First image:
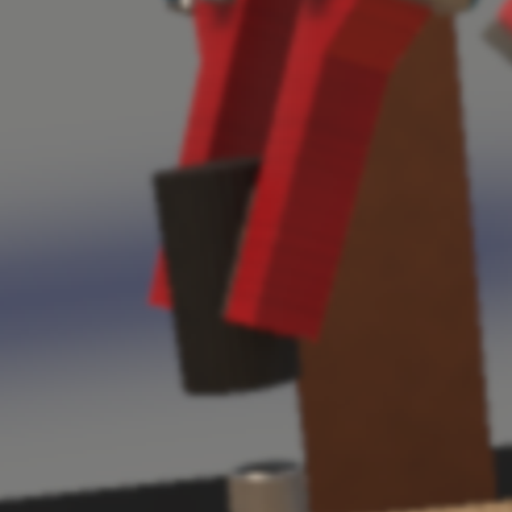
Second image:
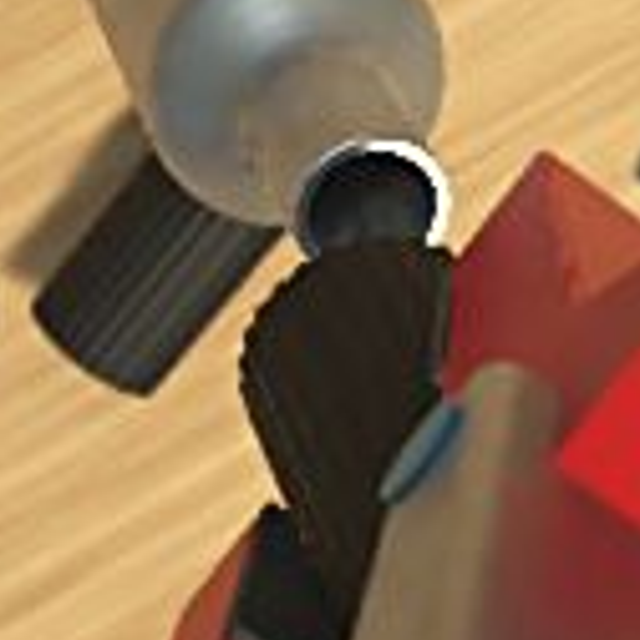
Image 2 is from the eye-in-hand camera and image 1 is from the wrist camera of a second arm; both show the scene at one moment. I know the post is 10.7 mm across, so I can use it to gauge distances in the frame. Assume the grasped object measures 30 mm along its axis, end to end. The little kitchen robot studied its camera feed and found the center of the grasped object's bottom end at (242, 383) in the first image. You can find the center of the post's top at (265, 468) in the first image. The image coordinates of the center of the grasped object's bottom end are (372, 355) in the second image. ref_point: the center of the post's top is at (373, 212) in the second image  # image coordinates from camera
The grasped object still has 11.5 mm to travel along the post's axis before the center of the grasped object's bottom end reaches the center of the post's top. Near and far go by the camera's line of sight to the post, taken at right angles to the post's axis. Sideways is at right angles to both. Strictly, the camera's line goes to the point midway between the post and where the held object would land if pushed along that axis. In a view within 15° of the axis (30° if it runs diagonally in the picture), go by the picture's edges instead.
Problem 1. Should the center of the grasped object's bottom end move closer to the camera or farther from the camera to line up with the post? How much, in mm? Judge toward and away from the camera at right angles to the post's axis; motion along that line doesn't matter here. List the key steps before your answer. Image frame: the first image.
The first image: leading end at (242, 383), post at (265, 468)
The second image: leading end at (372, 355), post at (373, 212)
Let g be the gap along the axis, d the offset away from the first image's camera, and s the offset to the right in the first image
s ≈ -1.8 mm
In the first image it looks 12.3 mm out along the axis: 0.97 g + 0.22 d = 12.3
In the second image it looks -4.6 mm across the axis (right is positive): -1.0 d - 0.04 s = -4.6
Solving: g = 11.6 mm, d = 4.7 mm
So: closer, 4.7 mm
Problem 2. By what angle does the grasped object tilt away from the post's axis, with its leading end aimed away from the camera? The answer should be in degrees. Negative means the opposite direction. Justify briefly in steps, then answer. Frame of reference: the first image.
If it were straight, the grasped object would be seen about 79° from end-on
It's seen about 80° from end-on
Its rear end leans 80 - 79 = 1° farther from the camera, so its leading end points closer to the camera
So: -1
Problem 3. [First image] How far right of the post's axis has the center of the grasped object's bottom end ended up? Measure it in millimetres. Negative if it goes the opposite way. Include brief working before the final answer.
Leading end at (242, 383), post at (265, 468)
Gap along the axis ≈ 11.5 mm
Pushed straight on, it lands at (252, 462)
Its miss has a component of 12.6 px left
Scale that way ≈ 7.15 px/mm
Offset = 12.6 / 7.15 = 1.8 mm
So: -1.8
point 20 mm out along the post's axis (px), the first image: (249, 327)
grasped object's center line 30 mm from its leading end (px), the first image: (213, 167)
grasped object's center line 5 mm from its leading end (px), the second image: (395, 398)
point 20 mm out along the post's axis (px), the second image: (464, 364)
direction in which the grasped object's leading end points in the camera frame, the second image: [-0.32, -0.54, 0.78]
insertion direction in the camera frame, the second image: [-0.32, -0.52, 0.79]
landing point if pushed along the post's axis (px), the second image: (326, 269)
